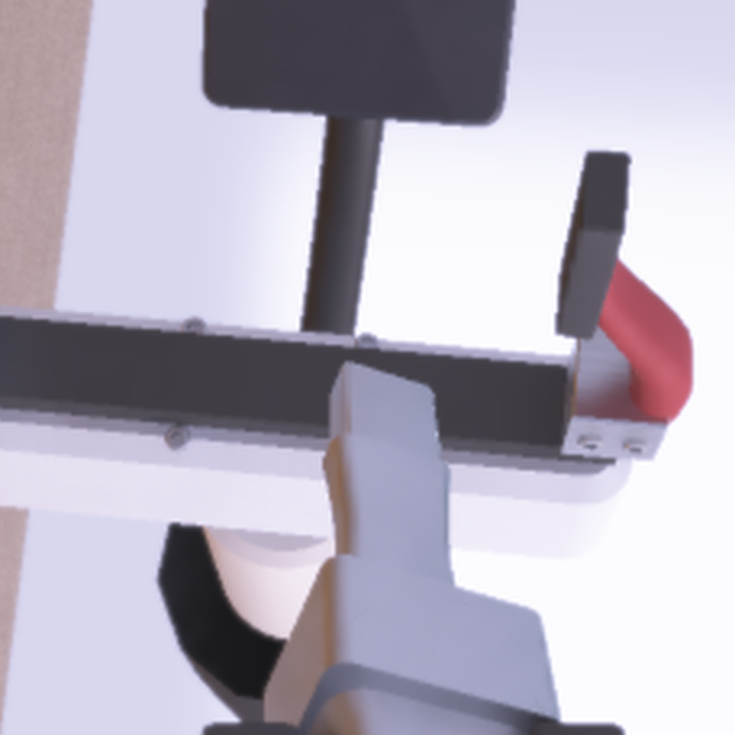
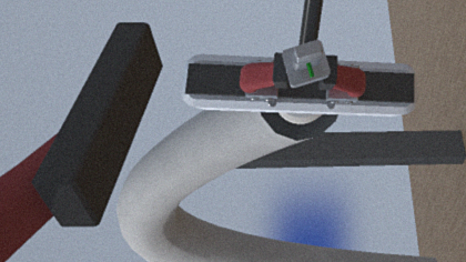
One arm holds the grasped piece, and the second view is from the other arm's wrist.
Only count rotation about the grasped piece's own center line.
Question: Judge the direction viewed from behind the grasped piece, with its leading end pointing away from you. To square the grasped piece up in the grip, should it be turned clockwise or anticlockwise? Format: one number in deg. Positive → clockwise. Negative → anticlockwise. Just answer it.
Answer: -19
